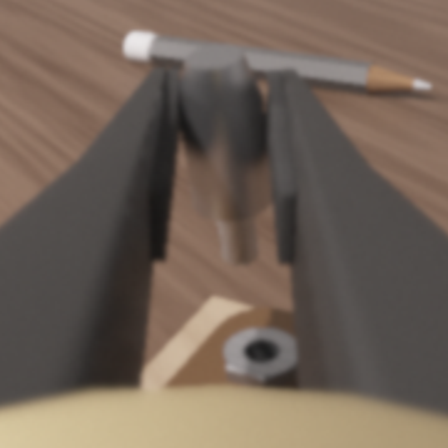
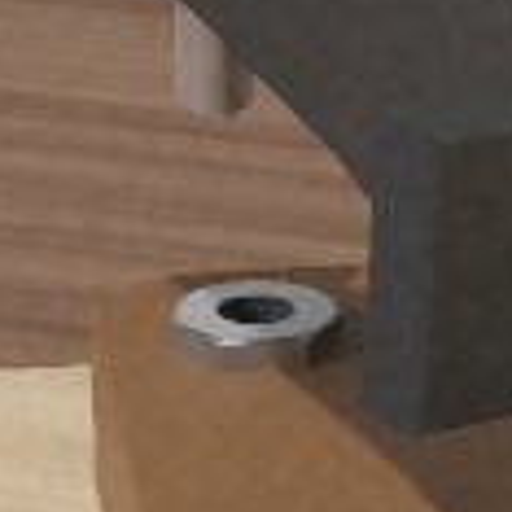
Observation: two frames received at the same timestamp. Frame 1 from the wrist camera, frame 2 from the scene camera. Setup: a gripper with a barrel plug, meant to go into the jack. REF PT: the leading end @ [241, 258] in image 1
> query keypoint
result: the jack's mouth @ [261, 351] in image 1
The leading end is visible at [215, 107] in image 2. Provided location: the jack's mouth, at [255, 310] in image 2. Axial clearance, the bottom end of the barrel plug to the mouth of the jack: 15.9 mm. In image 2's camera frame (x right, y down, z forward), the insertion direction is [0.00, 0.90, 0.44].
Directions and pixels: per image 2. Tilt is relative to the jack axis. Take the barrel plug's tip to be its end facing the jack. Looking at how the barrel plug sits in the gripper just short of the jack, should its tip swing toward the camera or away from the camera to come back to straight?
Its tip should swing 7° toward the camera.
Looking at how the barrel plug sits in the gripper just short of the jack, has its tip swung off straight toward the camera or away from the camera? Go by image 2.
Its tip has swung 7° away from the camera.
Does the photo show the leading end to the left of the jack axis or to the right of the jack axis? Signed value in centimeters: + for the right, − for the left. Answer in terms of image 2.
-0.27
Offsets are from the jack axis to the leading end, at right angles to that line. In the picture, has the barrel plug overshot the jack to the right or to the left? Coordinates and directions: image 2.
It has overshot to the left.
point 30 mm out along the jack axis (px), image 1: [255, 178]
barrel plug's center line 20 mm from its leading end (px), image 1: [226, 144]
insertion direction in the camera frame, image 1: [0.04, 0.94, 0.33]
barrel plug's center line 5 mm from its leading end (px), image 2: [213, 44]
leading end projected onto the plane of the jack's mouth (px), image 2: [218, 313]
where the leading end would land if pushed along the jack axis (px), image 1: [245, 346]
